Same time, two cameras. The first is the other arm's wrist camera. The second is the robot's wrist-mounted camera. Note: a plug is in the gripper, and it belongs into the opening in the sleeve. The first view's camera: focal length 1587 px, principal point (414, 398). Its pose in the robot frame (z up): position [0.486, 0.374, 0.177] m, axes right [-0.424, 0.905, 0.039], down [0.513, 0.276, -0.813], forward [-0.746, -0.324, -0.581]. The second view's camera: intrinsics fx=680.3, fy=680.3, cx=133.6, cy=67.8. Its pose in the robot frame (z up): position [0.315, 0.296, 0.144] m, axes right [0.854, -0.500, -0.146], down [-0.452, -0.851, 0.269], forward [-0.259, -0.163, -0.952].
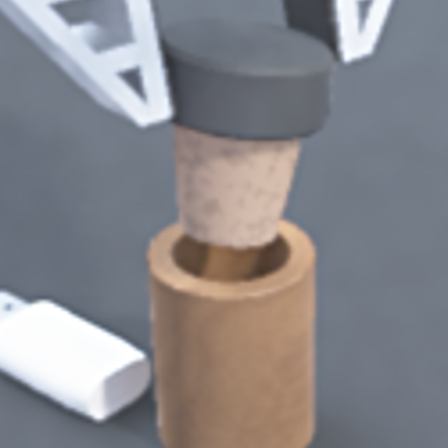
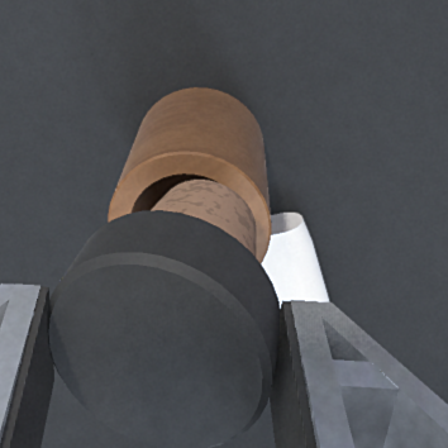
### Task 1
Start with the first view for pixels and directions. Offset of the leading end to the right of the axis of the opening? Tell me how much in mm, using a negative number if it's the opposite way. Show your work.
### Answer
Leading end at (228, 227), opening at (231, 251)
Gap along the axis ≈ 8.5 mm
Pushed straight in, it lands at (229, 270)
Its miss has a component of 2.3 px to the left
Scale that way ≈ 5.8 px/mm
Offset = 2.3 / 5.8 = 0.4 mm
Answer: -0.4
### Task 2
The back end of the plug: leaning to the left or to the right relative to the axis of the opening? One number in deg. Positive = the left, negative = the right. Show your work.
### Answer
Leading end at (228, 227)
30 mm back along its center line: (244, 52)
If it were straight, that would be at (222, 59)
The difference has a component of 22.5 px to the right
At about 6.32 px/mm, that's 22.5 / 6.32 = 3.6 mm
Its back end leans asin(3.6 / 30) = 7° that way, so its leading end points to the left
Answer: -7
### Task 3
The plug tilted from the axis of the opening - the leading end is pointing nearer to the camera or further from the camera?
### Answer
Nearer
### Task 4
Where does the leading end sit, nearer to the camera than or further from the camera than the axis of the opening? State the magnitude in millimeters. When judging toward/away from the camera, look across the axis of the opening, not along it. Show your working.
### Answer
The first view: leading end at (228, 227), opening at (231, 251)
The second view: leading end at (206, 224), opening at (188, 228)
Let g be the gap along the axis, d the offset away from the first view's camera, and s the offset to the right in the first view
s ≈ -0.4 mm
In the first view it looks 4.0 mm out along the axis: 0.86 g + 0.51 d = 4.0
In the second view it looks -1.0 mm out along the axis: 0.49 g + 0.81 d - 0.33 s = -1.0
Solving: g = 8.5 mm, d = -6.6 mm
Answer: 6.6 mm nearer
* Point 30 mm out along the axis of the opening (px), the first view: (226, 92)
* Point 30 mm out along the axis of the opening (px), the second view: (172, 336)
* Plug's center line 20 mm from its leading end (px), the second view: (175, 300)
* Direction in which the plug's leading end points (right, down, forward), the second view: [0.31, -0.32, 0.90]
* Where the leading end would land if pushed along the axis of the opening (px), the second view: (208, 201)
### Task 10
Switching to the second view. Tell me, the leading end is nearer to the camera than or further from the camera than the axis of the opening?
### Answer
Nearer
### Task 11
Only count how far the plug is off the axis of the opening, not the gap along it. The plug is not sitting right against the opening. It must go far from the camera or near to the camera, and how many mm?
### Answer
Far from the camera, by 5.8 mm.
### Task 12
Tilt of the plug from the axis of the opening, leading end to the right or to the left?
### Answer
Right
